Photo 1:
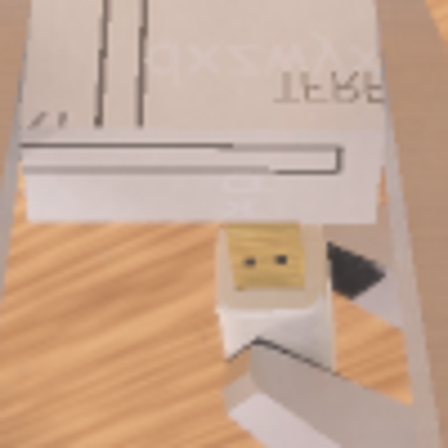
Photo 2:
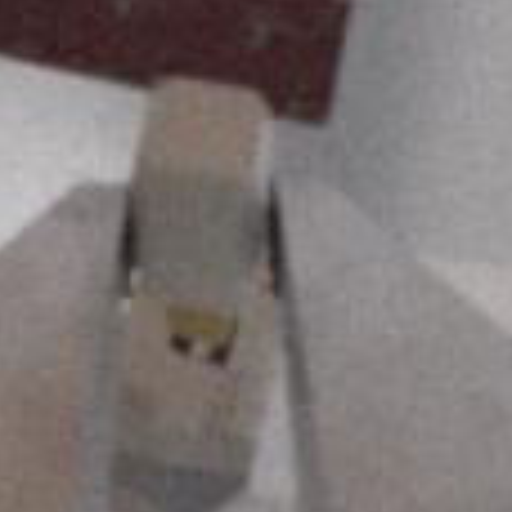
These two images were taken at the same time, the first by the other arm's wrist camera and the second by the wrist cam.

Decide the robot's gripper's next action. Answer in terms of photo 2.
Swing the grasped USB-B connector's tail end 2° to the right and 6° away from the viewer, pivoting on its tip. Move the grasped USB-B connector 3 mm away from the viewer. Then push it straight in.
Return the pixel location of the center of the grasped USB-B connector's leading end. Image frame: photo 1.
(261, 203)
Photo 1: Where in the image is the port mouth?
(233, 151)
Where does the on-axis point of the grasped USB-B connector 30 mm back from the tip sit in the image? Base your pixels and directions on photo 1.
(282, 341)
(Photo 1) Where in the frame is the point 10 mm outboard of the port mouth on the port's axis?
(231, 206)
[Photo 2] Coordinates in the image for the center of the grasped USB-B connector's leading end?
(202, 314)
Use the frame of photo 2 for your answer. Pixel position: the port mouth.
(203, 335)
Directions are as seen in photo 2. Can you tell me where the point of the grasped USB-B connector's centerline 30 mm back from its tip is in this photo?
(202, 175)
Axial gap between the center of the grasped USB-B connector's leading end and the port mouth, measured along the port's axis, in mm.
9 mm
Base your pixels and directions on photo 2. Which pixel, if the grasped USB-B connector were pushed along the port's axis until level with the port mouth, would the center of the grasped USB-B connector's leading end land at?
(198, 356)
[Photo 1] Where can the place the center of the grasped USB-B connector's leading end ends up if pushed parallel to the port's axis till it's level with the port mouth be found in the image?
(264, 152)
